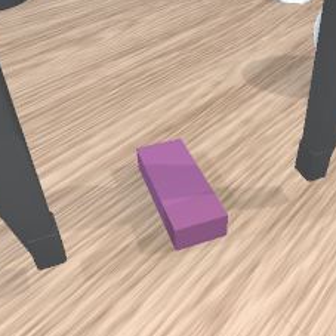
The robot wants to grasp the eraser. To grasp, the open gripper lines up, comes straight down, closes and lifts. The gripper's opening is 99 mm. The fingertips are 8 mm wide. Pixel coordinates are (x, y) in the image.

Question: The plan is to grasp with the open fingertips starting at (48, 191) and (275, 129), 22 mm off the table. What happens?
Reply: The fingers miss it, and close on air.
